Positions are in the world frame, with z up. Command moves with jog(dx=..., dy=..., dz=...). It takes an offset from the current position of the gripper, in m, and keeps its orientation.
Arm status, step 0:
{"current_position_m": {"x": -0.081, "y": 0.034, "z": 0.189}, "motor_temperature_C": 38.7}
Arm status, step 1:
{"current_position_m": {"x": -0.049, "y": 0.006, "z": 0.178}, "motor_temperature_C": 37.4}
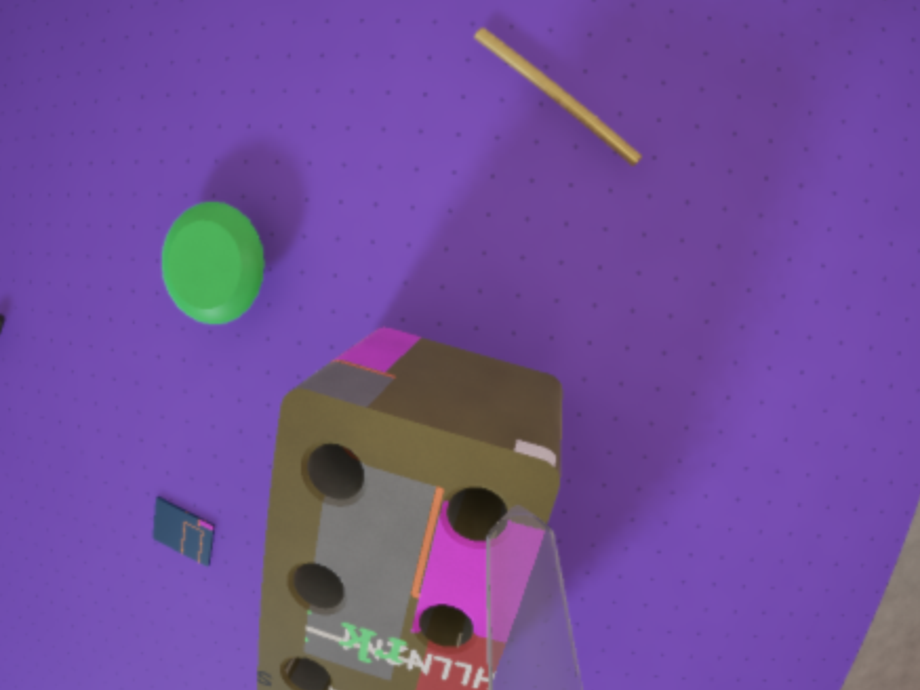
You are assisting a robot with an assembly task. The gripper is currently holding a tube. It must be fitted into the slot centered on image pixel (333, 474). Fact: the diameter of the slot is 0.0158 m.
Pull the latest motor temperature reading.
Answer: 37.4 C
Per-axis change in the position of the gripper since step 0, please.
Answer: {"x": 0.032, "y": -0.028, "z": -0.011}
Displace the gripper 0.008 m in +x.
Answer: jog(dx=0.008, dy=0.000, dz=0.000)
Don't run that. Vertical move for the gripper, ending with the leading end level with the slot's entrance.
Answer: jog(dx=0.000, dy=0.000, dz=-0.011)
